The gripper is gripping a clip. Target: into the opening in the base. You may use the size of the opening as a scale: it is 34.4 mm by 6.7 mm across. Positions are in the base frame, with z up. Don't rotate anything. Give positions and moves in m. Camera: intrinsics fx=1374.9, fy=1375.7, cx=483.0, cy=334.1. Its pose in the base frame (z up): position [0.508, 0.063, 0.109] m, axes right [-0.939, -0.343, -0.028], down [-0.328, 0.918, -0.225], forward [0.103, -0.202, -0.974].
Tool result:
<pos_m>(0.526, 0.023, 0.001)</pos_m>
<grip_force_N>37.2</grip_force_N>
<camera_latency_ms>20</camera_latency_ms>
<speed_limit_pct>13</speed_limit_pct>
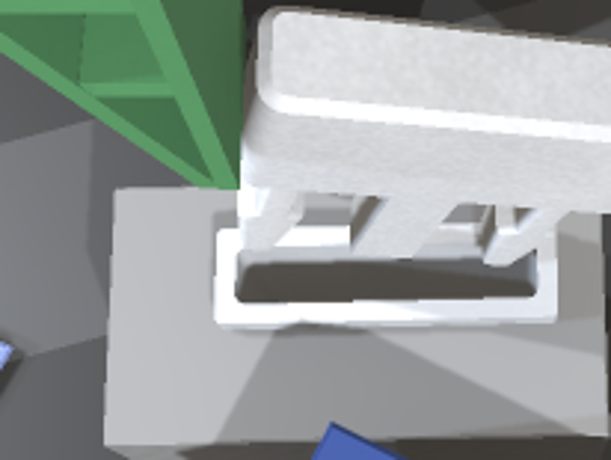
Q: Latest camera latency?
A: 20 ms
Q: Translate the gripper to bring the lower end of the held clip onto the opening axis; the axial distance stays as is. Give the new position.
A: (0.525, 0.026, 0.001)
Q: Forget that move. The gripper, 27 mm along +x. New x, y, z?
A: (0.553, 0.023, 0.001)
